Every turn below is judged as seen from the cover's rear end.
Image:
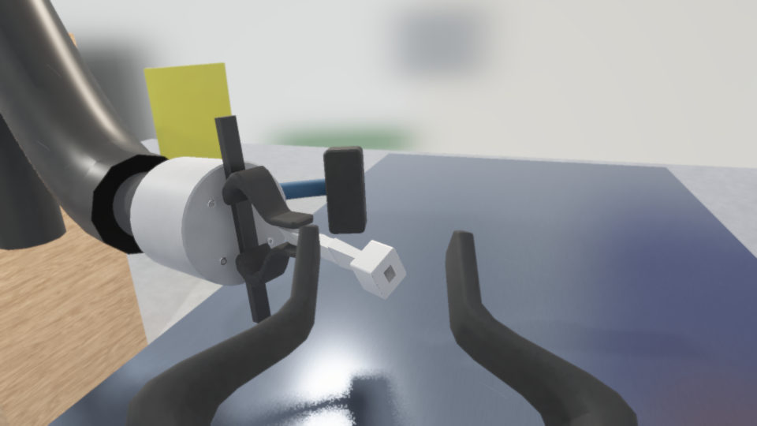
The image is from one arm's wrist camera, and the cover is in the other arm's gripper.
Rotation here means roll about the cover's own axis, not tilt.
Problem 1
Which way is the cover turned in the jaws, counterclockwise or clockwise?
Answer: clockwise

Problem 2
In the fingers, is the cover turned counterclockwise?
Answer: no
